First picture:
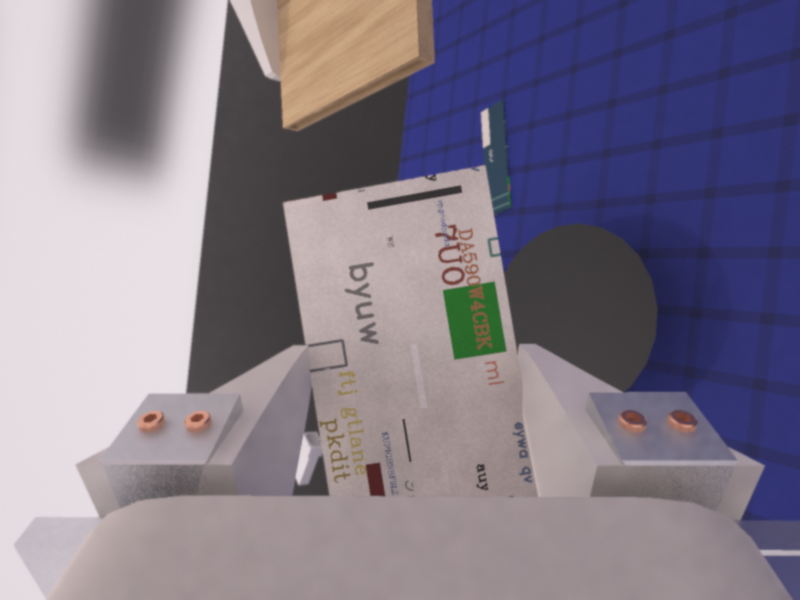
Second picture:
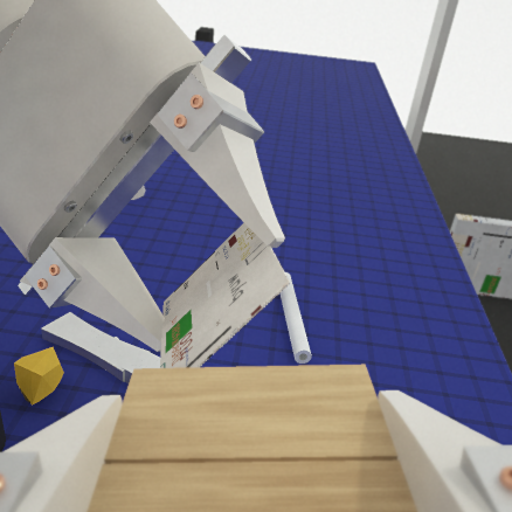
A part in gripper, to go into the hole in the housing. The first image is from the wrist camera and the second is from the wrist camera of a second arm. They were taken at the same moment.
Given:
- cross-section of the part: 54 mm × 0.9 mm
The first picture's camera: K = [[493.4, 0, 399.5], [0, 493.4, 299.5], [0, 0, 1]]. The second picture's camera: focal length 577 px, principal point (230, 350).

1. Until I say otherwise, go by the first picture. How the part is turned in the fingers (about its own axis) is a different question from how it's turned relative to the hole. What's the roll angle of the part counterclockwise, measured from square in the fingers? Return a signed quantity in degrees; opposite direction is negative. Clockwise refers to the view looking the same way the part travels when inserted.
3
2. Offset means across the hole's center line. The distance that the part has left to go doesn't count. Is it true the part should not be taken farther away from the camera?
No
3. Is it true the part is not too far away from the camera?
Yes
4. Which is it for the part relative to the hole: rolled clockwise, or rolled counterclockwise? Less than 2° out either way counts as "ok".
Clockwise
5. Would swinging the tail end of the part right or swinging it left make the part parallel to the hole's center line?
Left
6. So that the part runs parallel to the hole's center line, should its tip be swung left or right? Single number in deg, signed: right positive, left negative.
7
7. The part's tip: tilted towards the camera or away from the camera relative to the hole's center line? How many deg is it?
Away, 3°
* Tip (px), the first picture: (382, 184)
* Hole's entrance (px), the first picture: (347, 100)
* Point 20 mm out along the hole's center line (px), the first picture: (351, 174)
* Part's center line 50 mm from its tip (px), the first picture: (413, 372)
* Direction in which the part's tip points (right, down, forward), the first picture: [-0.16, -0.99, 0.03]
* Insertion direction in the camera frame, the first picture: [-0.05, -1.00, -0.02]
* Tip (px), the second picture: (221, 345)
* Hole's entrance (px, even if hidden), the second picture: (248, 375)
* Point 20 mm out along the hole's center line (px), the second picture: (248, 338)
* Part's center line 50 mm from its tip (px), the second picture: (212, 288)
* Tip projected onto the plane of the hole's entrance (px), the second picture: (218, 389)
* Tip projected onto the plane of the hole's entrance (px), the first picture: (378, 94)
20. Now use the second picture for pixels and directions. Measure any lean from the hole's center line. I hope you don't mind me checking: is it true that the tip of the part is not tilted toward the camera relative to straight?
No
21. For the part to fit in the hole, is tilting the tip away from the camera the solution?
Yes
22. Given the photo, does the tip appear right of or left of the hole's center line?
Left
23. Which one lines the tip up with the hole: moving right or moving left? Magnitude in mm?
Right, 7.7 mm
